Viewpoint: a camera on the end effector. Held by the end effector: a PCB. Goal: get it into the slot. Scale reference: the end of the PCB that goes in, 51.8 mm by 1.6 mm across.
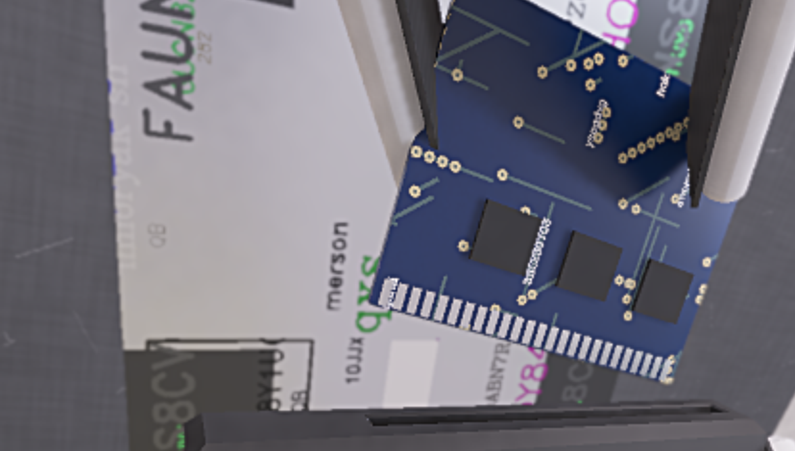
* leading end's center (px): [534, 348]
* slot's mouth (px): [567, 413]
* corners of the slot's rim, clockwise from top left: [367, 415], [711, 404], [726, 411], [374, 425]
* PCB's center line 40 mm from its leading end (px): [619, 84]
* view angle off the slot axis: 73°
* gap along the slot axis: 5.7 mm
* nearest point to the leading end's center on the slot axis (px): [572, 373]
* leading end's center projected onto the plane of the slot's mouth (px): [530, 383]
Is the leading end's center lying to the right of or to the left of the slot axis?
left
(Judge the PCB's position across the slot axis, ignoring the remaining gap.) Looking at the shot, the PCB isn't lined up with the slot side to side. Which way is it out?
Left
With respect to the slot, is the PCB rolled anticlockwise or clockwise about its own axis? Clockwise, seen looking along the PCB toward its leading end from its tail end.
clockwise
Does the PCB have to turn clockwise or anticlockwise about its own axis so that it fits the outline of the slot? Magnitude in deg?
anticlockwise, 3°
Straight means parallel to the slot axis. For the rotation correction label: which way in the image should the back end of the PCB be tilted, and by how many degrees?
Left, 11°
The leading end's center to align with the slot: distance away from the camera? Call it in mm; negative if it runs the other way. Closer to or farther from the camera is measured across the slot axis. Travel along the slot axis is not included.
-13.2
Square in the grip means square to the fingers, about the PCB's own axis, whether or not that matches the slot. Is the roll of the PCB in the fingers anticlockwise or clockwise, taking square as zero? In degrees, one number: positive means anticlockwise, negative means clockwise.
26
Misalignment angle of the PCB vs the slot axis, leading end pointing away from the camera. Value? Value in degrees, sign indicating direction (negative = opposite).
-6
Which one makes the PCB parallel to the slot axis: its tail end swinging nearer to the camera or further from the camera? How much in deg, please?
nearer, 6°
